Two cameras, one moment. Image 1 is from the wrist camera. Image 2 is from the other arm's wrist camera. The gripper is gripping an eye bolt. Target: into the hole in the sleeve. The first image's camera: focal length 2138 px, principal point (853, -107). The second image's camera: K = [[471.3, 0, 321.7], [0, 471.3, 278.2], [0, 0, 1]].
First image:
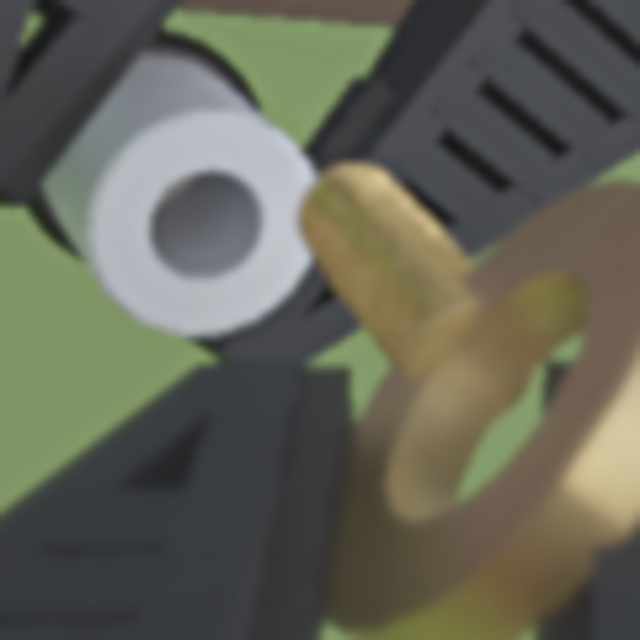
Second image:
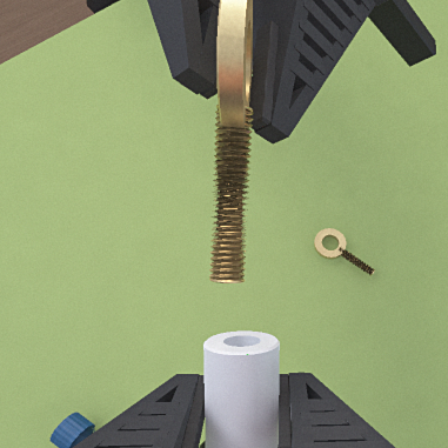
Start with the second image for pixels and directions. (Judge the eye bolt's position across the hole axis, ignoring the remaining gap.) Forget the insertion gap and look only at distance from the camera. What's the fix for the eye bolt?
Move it away from the camera.
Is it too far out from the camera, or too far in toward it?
Too far in toward the camera, 5.6 mm.
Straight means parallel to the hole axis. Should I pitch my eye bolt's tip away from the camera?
Yes.
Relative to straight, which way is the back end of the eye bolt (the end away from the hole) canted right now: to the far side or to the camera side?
Far side
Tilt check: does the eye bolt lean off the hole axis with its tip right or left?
left
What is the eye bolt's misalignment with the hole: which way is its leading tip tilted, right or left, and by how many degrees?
Left, 3 degrees
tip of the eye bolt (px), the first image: (348, 214)
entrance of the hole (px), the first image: (206, 225)
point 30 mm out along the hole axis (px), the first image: (336, 376)
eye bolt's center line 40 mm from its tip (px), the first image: (556, 459)
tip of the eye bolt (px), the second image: (227, 281)
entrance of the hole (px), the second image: (242, 340)
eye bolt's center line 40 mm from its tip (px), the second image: (238, 25)
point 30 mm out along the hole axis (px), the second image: (241, 172)
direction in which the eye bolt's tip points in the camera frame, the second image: [-0.07, 0.99, 0.13]
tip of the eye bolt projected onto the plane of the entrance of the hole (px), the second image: (227, 351)
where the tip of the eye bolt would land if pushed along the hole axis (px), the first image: (296, 168)
